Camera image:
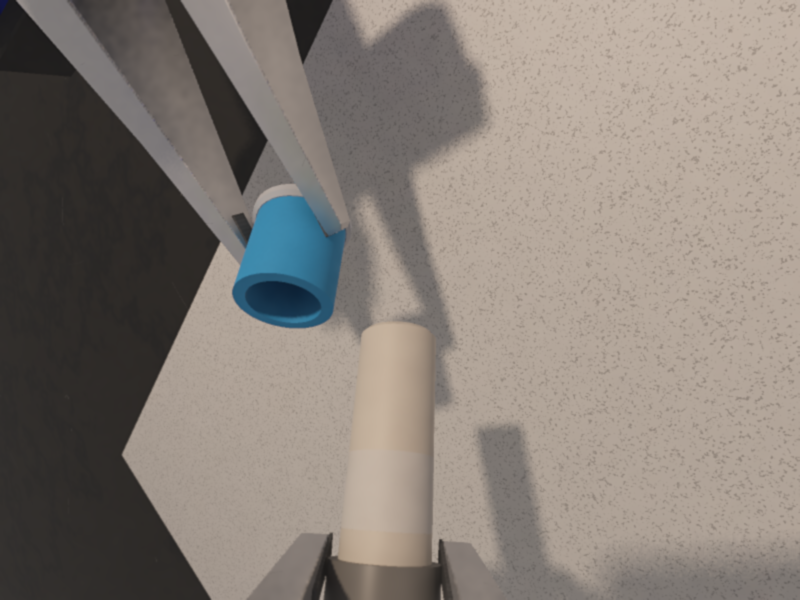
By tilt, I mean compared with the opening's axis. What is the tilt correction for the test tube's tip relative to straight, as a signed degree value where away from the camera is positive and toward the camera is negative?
+7°
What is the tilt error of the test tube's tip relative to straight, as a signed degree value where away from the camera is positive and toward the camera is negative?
-7°
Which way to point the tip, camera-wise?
Away from the camera.
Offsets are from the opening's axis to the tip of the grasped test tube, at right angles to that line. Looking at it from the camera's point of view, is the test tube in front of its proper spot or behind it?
front
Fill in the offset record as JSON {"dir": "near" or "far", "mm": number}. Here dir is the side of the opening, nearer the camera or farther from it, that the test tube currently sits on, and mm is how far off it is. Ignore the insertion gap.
{"dir": "near", "mm": 7}
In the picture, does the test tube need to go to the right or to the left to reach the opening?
It needs to go to the left.
